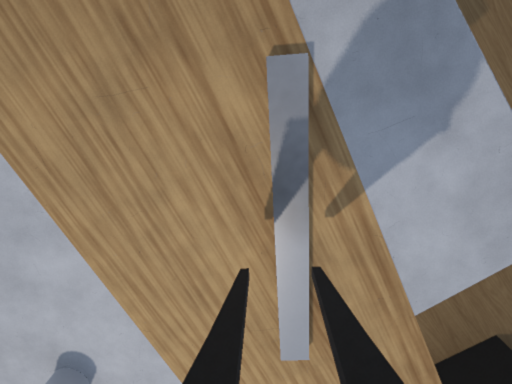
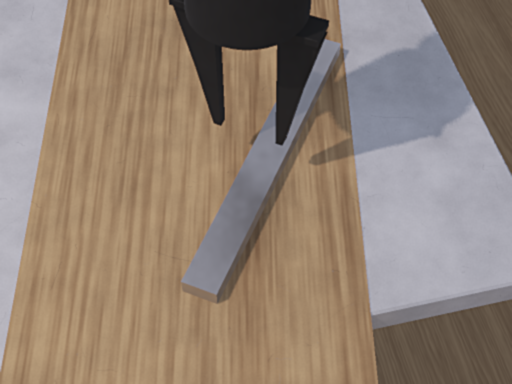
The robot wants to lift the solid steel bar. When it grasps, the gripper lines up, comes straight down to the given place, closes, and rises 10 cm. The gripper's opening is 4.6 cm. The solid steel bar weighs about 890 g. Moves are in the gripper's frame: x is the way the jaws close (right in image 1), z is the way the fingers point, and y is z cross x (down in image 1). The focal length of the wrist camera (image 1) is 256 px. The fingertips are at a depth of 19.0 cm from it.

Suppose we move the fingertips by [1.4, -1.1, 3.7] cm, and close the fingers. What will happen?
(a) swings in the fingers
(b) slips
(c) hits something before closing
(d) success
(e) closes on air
d
